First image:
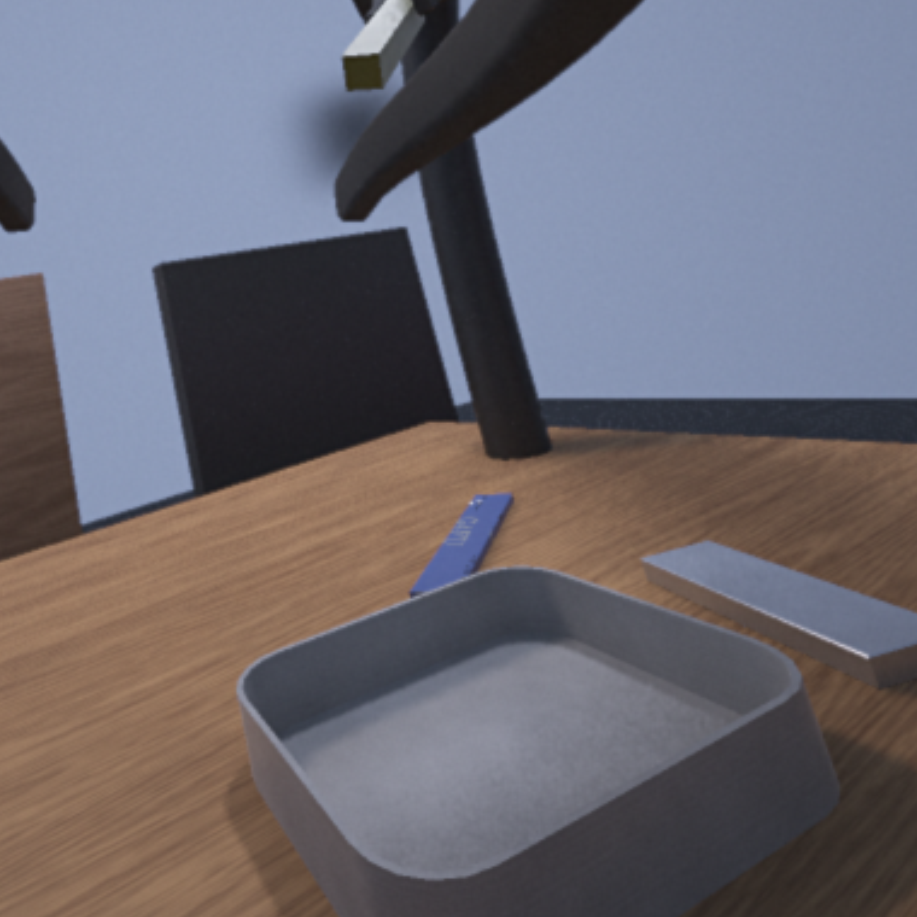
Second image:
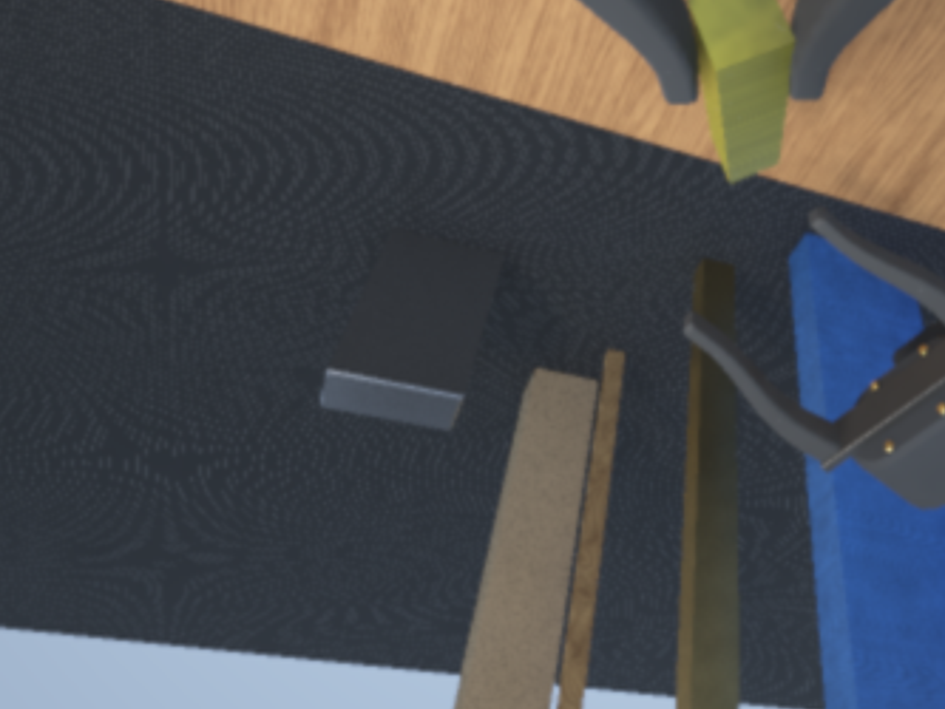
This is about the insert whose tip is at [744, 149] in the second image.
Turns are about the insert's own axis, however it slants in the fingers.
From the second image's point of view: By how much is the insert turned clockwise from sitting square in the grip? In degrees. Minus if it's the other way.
-20
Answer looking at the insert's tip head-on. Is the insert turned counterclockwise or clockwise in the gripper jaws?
clockwise
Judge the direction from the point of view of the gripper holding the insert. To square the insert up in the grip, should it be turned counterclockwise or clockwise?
clockwise
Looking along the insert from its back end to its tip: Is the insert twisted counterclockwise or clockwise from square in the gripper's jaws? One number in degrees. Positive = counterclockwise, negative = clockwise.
20
